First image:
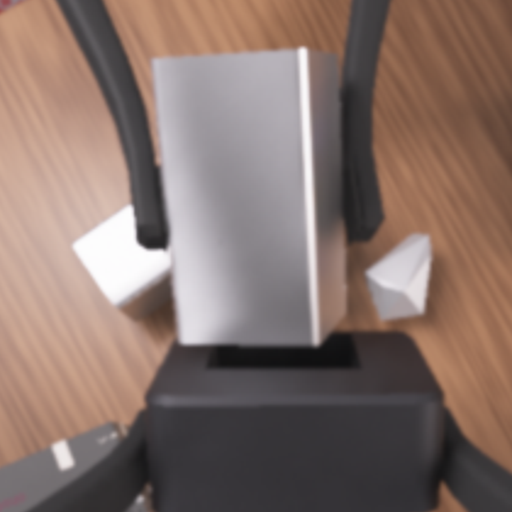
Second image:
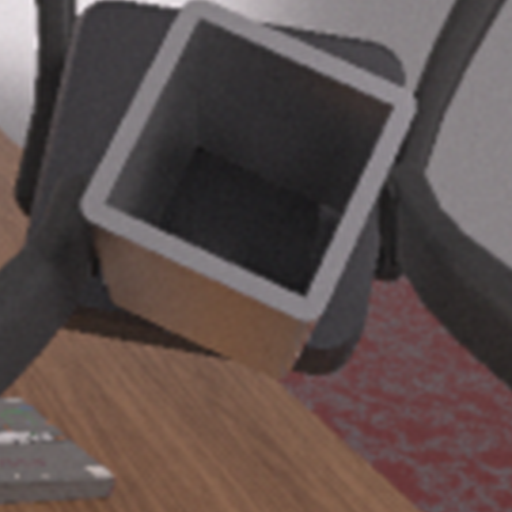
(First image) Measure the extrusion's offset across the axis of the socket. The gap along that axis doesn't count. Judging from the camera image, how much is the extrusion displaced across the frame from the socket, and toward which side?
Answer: 3.7 mm toward the left
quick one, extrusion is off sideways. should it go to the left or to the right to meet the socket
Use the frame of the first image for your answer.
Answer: to the right
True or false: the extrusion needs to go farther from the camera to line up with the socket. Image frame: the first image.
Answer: False
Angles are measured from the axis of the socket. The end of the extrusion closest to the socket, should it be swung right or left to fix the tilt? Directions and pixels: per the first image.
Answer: It should be swung left.
